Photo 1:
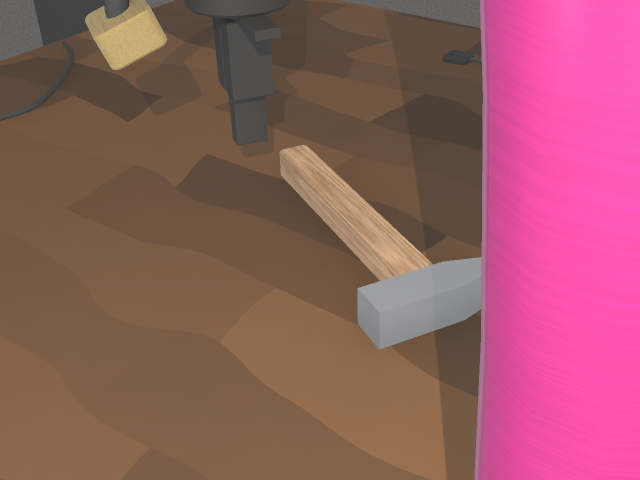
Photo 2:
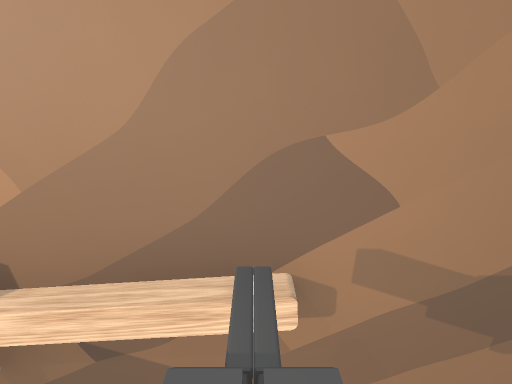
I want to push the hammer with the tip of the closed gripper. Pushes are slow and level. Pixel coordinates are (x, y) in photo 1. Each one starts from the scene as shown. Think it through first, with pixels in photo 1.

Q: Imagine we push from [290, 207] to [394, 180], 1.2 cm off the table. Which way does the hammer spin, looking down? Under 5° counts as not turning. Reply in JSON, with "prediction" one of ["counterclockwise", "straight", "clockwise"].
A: Center of mass: [419, 287]
Looking along the push, its line passes 11.2 cm left of the center of mass.
Pushing on the left turns it clockwise.
Answer: {"prediction": "clockwise"}

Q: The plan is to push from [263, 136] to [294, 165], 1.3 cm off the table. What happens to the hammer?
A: Center of mass: [419, 287]
Looking along the push, its line passes 0.2 cm left of the center of mass.
That leaves almost no lever to turn it.
Answer: It slides along with almost no turn.

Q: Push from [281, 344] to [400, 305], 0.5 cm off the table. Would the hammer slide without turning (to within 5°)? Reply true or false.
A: Center of mass: [419, 287]
Looking along the push, its line passes 0.2 cm right of the center of mass.
That leaves almost no lever to turn it.
Answer: true

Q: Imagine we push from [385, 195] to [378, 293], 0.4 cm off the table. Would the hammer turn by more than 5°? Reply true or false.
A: Center of mass: [419, 287]
Looking along the push, its line passes 2.3 cm right of the center of mass.
Pushing on the right turns it counterclockwise.
Answer: true

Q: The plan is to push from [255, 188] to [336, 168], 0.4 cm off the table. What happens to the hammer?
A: Center of mass: [419, 287]
Looking along the push, its line passes 16.0 cm left of the center of mass.
Pushing on the left turns it clockwise.
Answer: It slides, and turns clockwise by about 15° (seen from above).

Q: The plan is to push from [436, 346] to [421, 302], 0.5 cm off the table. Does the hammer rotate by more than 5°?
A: Center of mass: [419, 287]
The line of the push goes through the center of mass.
That leaves almost no lever to turn it.
Answer: No.
